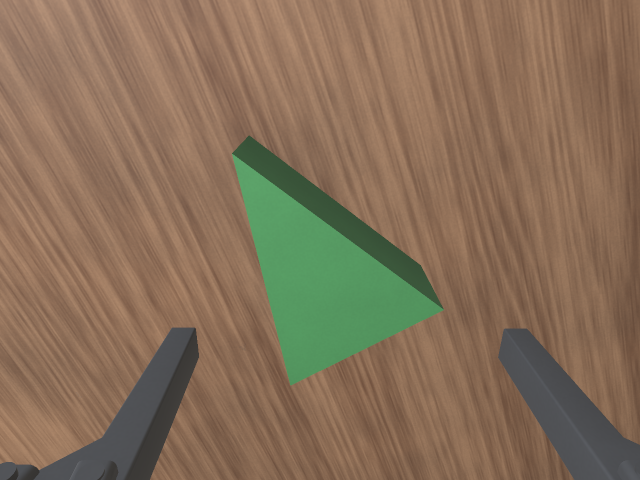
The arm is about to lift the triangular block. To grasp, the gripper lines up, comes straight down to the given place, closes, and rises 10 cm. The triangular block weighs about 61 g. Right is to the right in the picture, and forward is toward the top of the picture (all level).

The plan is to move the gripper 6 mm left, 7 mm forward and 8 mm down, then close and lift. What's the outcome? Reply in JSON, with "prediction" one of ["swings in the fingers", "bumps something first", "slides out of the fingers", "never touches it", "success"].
{"prediction": "never touches it"}

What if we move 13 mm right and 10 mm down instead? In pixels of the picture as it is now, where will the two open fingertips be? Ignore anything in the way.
(248, 322) and (529, 323)

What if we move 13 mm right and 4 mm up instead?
(240, 350) and (550, 351)

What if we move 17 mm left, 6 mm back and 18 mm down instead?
(162, 325) and (424, 325)

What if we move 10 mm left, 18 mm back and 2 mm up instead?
(168, 400) and (461, 401)
